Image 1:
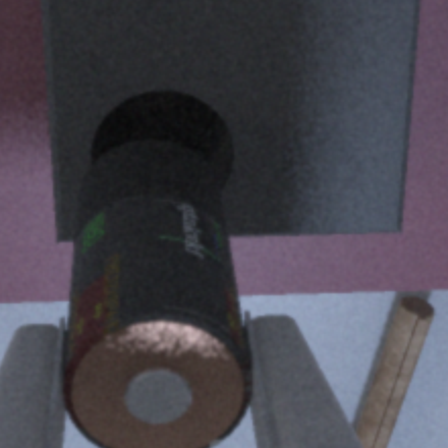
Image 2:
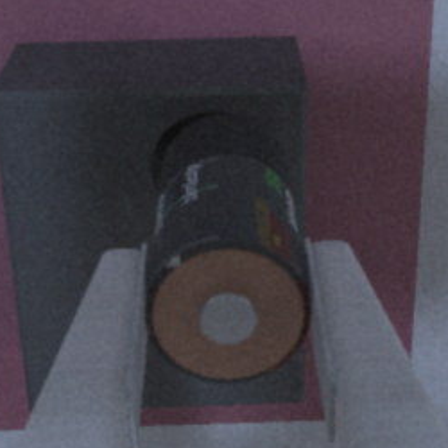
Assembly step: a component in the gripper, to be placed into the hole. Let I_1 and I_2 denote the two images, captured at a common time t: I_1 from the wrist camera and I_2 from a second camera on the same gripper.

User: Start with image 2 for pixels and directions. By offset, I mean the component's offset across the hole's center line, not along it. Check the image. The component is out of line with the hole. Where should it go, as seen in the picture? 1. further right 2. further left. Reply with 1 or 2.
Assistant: 2
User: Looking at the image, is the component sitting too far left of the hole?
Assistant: No
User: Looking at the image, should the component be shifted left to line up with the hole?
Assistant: Yes
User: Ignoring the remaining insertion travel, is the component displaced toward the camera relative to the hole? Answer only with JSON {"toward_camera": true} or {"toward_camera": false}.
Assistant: {"toward_camera": true}
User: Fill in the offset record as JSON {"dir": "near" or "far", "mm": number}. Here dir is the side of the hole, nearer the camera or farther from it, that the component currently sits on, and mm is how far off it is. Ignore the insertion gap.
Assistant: {"dir": "near", "mm": 4}
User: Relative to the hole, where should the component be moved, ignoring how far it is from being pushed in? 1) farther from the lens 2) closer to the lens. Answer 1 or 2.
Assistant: 1
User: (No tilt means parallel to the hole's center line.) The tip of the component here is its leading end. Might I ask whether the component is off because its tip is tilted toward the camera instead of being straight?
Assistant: No
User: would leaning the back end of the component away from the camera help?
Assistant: yes
